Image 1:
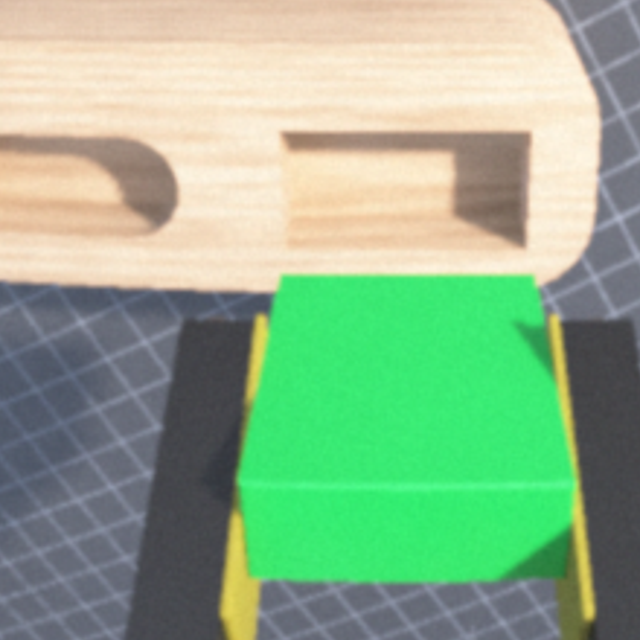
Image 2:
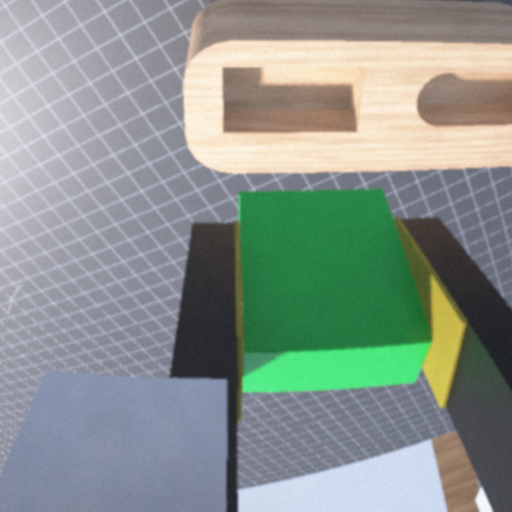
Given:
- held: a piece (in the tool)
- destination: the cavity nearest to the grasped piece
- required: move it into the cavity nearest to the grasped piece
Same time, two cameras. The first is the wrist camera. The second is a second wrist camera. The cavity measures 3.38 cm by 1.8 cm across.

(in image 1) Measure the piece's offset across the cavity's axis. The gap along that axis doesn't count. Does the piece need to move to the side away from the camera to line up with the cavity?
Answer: Yes
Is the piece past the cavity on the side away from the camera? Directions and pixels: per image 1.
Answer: No
